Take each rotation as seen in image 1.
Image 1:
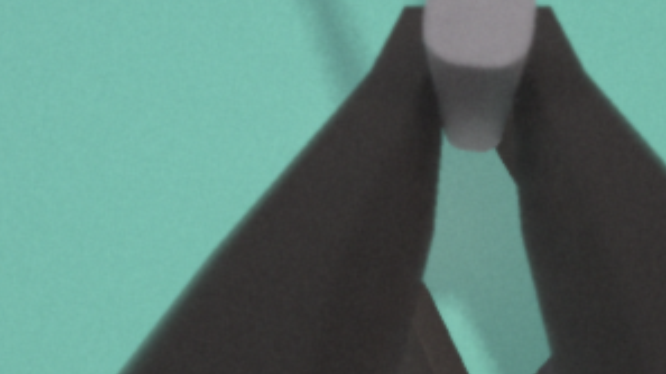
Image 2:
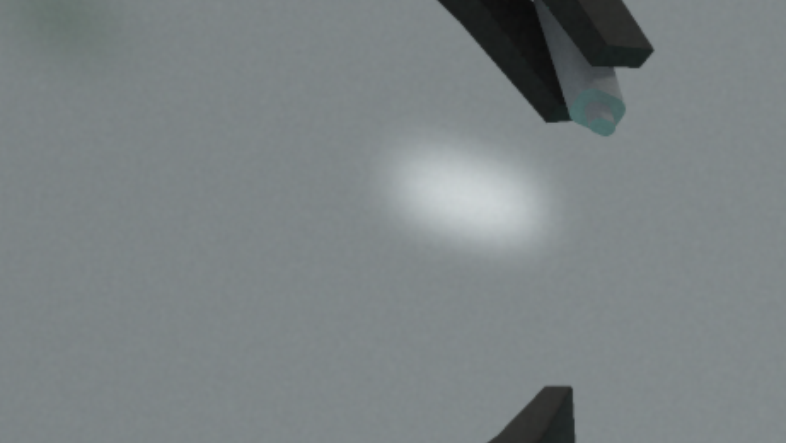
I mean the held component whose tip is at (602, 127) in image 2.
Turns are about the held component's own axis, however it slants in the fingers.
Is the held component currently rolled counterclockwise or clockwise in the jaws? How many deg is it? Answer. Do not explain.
clockwise, 7°
